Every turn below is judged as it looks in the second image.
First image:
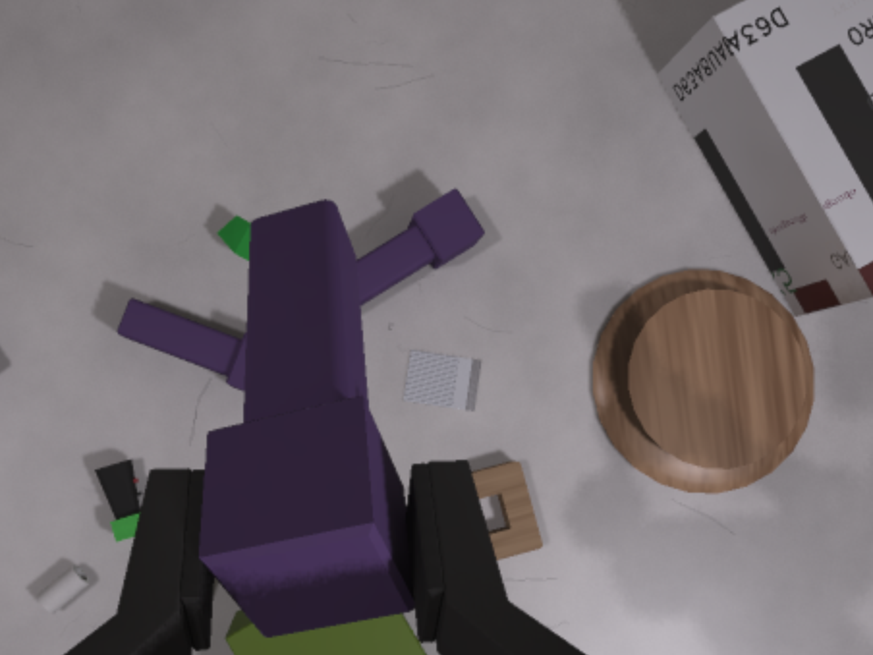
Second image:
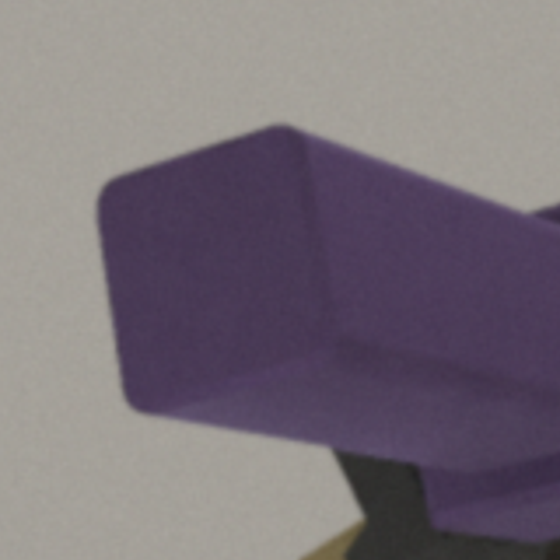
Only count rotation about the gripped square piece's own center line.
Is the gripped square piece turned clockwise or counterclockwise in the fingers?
Clockwise
